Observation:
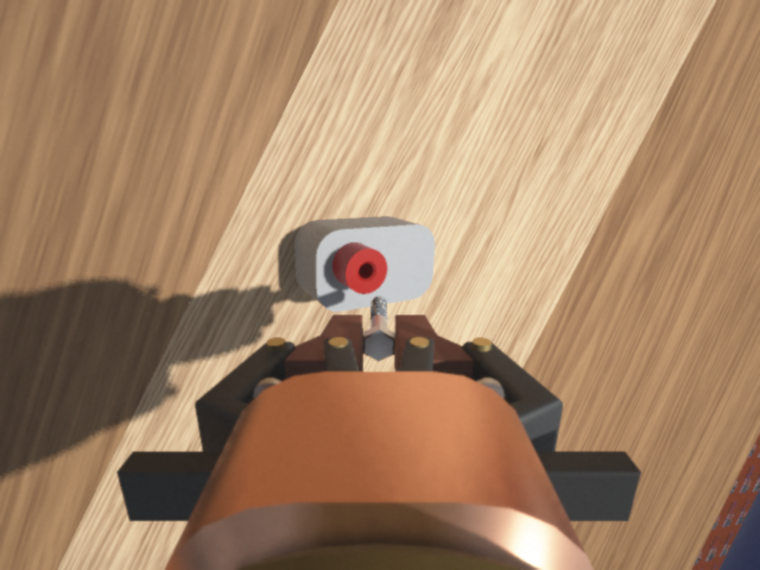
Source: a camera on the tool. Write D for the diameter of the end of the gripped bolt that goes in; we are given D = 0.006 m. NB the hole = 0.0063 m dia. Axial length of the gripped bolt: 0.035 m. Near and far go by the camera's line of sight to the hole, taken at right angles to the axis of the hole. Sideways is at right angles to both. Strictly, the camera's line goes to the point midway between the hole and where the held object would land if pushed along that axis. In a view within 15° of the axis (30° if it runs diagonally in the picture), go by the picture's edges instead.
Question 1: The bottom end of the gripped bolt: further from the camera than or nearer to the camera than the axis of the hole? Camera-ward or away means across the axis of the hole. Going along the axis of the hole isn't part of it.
Further
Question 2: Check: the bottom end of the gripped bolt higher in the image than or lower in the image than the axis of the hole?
Lower
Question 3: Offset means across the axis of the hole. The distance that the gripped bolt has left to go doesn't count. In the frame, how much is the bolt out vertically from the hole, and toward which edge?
7.9 mm, toward the bottom edge
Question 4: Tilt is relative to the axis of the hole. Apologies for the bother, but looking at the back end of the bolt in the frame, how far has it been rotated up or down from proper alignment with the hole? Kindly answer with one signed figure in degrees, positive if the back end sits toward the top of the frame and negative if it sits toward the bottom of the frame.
-17°
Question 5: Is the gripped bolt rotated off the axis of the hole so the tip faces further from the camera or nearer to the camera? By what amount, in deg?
Further, 24°
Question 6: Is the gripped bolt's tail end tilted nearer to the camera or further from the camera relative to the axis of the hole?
Nearer
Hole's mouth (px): (367, 271)
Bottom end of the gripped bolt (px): (378, 303)
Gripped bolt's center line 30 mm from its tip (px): (378, 339)
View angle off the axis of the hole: 32°
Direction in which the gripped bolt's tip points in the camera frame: [0.00, -0.34, 0.94]
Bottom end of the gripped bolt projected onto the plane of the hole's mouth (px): (368, 296)
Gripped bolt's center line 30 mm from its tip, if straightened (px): (425, 332)
